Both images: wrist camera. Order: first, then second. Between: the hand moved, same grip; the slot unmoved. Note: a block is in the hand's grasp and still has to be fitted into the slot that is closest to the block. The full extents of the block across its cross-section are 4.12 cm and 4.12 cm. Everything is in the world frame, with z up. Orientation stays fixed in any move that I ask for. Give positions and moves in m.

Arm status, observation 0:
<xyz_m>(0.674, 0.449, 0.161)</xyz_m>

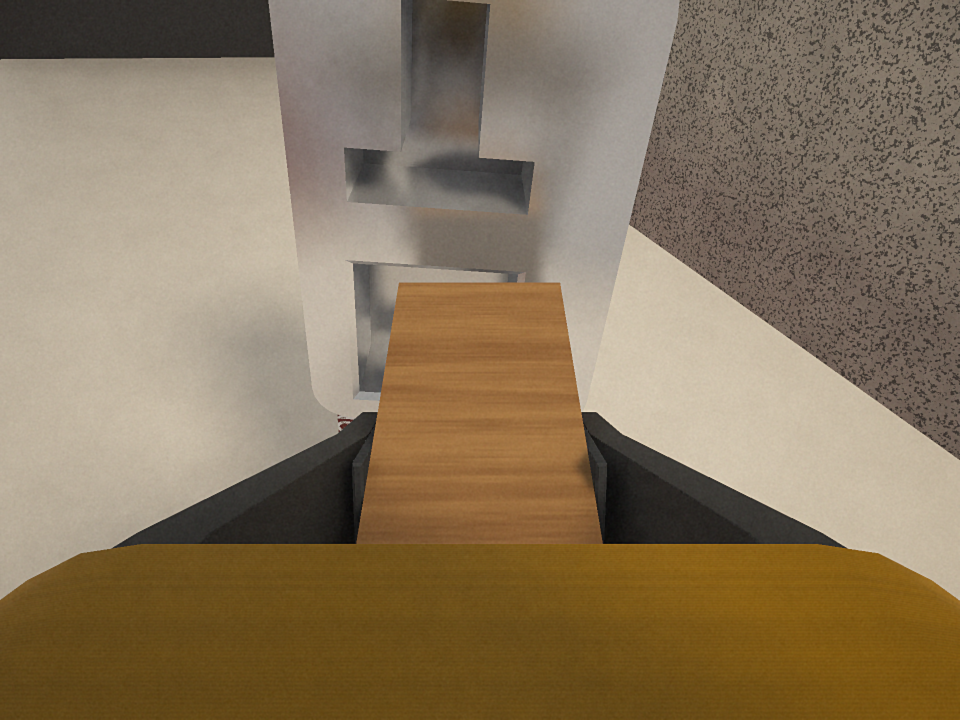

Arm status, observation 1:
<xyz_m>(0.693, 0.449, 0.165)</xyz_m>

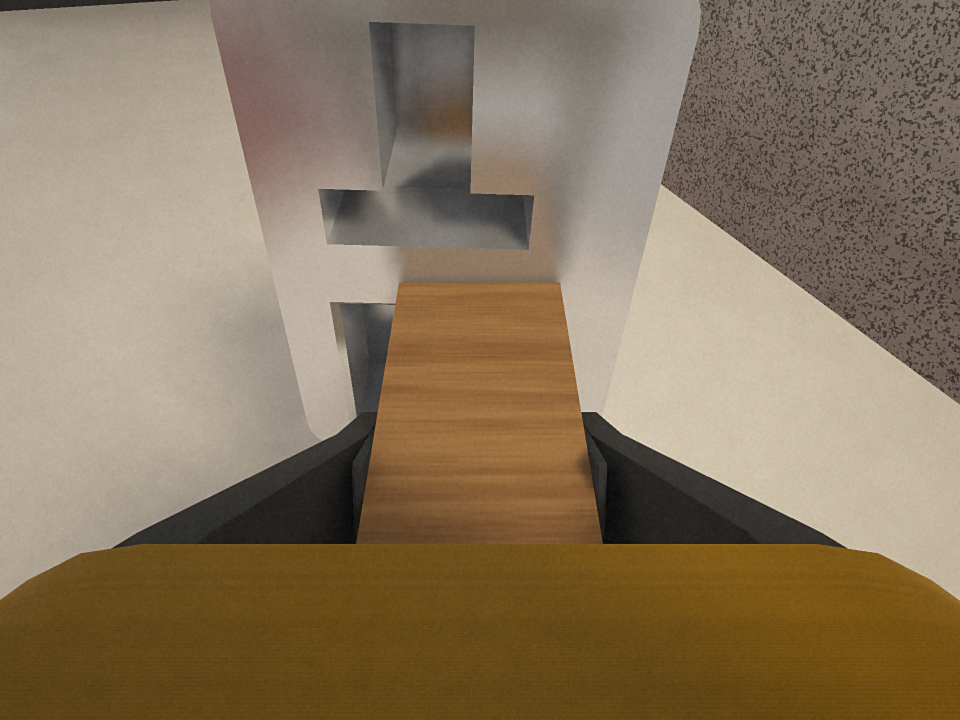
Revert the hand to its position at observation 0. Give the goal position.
(0.674, 0.449, 0.161)

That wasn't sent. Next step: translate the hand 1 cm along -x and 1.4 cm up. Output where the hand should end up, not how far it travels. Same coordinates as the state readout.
(0.683, 0.449, 0.179)
